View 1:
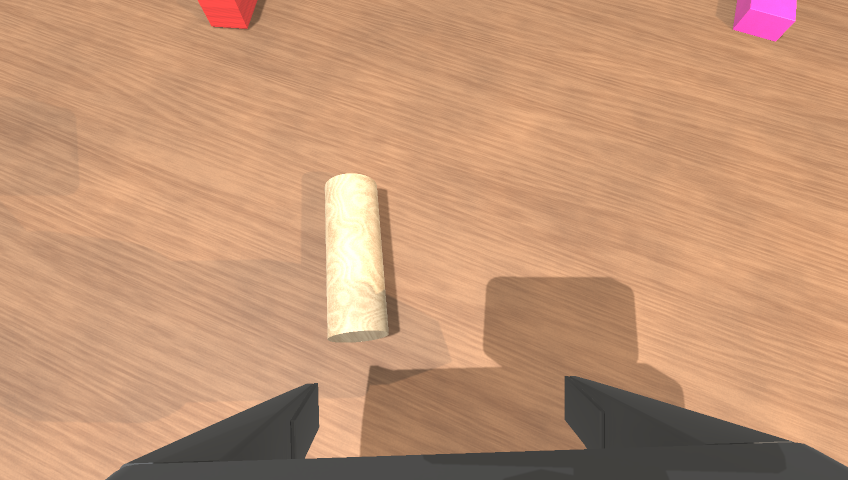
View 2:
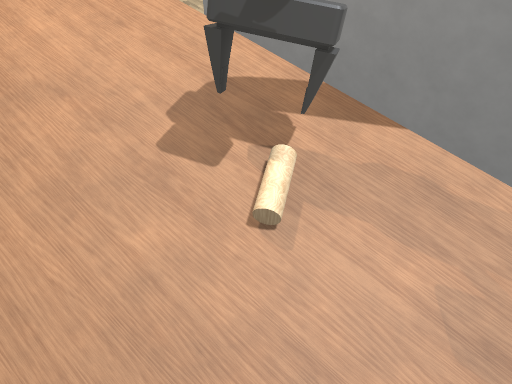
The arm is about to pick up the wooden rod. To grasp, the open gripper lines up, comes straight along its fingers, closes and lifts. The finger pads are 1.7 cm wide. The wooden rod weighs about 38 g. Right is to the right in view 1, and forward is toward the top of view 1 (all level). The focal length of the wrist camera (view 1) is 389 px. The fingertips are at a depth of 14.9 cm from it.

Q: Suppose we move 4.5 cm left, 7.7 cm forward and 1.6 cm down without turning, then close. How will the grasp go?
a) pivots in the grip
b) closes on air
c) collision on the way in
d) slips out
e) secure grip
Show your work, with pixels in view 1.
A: Open fingertips: (251, 236) and (441, 232)
Their height above the table: 3.9 cm
Way in: clear.
Between the pads: nothing. They close 0.5 cm short of it.
Answer: b
